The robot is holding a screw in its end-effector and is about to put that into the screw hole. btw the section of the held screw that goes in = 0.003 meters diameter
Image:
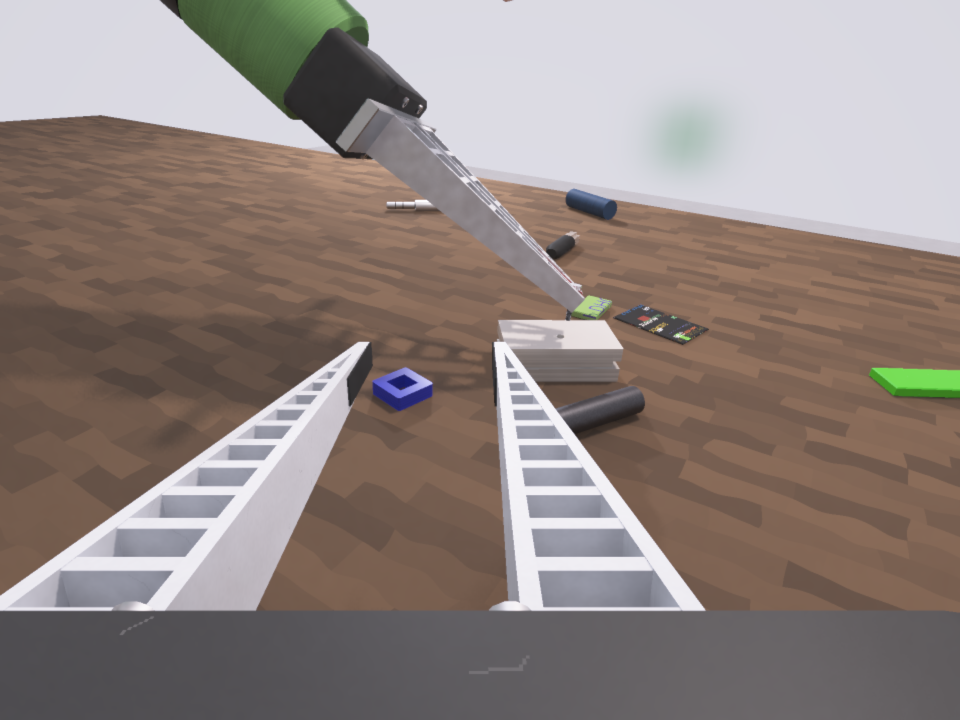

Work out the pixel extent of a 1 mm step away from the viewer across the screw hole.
0.8
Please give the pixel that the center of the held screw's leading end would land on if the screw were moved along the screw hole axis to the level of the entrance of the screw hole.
[565, 336]
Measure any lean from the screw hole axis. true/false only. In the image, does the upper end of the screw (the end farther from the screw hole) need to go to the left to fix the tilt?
true
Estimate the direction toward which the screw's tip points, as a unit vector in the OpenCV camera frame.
[-0.15, 0.93, 0.32]
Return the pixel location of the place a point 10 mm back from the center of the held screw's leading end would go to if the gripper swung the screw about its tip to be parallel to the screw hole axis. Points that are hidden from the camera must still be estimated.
[569, 303]
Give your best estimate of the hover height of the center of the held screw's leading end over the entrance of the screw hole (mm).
9.7 mm
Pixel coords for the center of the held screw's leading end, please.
[567, 320]
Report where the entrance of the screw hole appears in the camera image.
[560, 336]
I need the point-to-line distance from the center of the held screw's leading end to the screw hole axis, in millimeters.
2.7 mm
